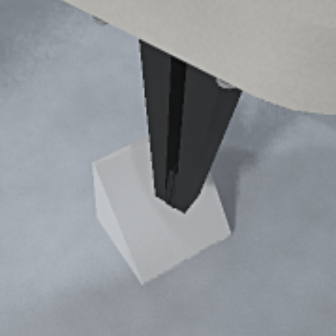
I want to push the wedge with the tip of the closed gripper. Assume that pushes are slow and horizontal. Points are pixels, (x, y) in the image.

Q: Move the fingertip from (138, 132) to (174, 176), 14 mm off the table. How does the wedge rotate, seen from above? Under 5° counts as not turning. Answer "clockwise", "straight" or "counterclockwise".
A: clockwise

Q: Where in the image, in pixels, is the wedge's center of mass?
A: (157, 200)
